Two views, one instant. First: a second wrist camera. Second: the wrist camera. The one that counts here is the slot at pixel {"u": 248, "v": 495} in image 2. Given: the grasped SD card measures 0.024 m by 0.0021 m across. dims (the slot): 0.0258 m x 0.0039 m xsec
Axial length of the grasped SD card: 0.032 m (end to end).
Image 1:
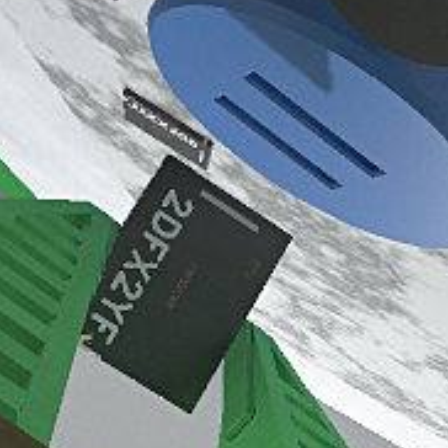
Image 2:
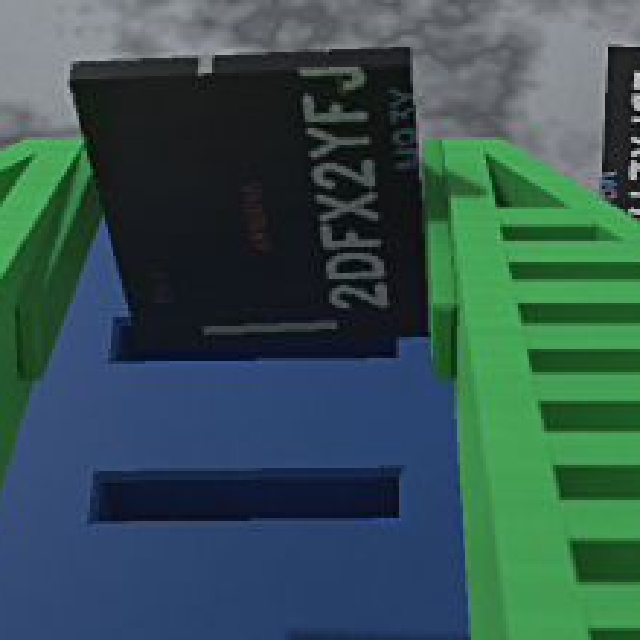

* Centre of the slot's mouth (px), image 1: (314, 125)
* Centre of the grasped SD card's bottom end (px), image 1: (230, 195)
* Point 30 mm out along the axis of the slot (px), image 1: (211, 283)
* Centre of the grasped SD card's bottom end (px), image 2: (285, 333)
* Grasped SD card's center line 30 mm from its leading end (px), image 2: (242, 82)
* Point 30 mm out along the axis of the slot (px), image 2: (219, 281)
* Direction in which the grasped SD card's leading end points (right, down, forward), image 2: [0.07, 0.72, 0.69]
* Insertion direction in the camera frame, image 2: [0.02, 0.72, 0.70]
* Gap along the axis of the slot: 15.9 mm
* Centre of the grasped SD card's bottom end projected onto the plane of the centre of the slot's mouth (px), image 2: (295, 441)
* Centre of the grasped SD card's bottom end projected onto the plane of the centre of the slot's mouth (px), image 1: (282, 117)
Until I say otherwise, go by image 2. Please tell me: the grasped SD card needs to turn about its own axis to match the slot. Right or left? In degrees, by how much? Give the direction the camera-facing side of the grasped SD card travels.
0 degrees
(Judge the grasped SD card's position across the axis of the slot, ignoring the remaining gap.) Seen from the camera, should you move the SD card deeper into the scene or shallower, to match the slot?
Shallower
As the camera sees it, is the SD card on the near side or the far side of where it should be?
the far side
